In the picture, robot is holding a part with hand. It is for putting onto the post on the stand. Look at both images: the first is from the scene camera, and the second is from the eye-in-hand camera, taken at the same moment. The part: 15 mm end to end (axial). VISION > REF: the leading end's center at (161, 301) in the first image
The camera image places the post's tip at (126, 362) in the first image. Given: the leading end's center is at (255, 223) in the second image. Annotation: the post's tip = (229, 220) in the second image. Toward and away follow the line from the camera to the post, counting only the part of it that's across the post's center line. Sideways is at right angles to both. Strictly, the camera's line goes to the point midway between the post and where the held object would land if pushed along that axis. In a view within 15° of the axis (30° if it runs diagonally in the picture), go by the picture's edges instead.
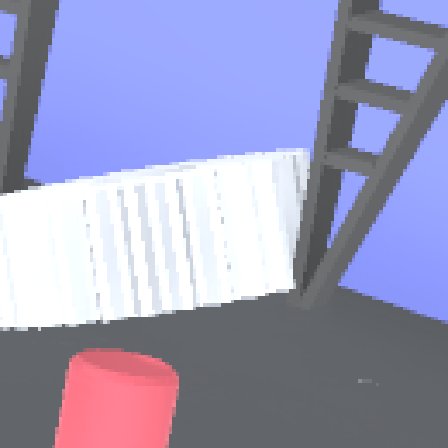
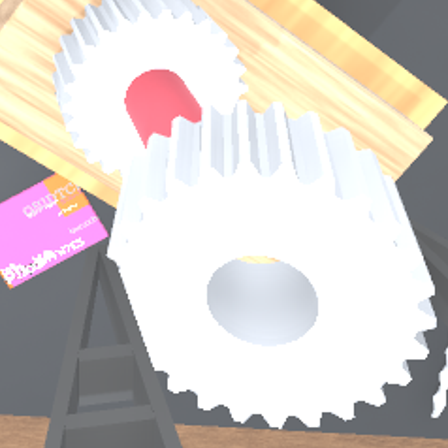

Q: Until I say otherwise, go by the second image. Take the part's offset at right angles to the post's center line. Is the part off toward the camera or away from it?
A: toward
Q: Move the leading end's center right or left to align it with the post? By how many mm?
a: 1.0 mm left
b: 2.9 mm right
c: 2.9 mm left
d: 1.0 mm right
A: c
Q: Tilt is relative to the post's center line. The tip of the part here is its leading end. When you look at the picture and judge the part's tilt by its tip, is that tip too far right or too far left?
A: The tip is too far right.
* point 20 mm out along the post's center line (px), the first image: (157, 196)
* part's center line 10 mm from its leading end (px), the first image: (148, 216)
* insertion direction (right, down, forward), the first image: [-0.13, 0.95, 0.30]
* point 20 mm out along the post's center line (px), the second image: (290, 322)
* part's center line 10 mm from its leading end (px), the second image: (259, 273)
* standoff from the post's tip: 7.0 mm
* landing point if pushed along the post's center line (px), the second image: (236, 193)
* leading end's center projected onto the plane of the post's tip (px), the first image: (150, 359)
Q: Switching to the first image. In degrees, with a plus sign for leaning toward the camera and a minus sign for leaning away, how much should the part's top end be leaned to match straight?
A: +8°
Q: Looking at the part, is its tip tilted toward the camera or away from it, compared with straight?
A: toward
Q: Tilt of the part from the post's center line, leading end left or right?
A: right
